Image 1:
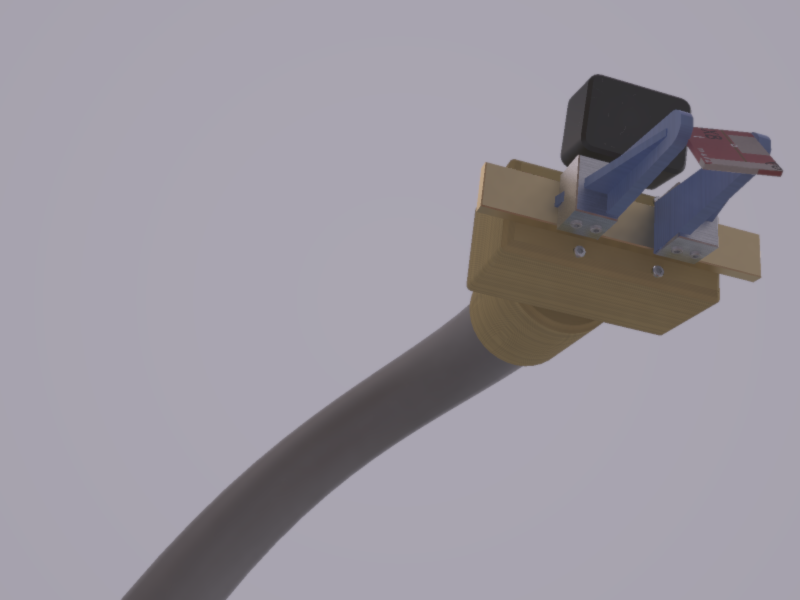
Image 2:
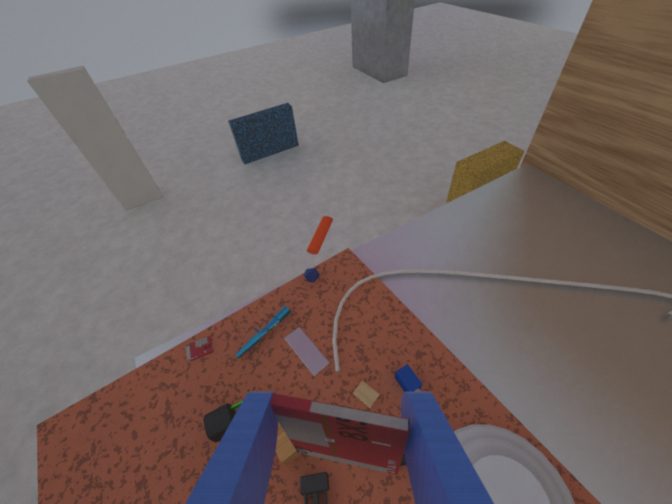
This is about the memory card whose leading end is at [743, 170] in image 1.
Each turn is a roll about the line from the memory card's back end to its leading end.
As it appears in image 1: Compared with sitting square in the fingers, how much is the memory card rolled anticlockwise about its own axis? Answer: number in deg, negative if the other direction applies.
11
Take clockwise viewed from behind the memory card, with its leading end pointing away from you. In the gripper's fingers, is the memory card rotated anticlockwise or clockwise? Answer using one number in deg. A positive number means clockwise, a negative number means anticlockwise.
11
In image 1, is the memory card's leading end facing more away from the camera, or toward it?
toward
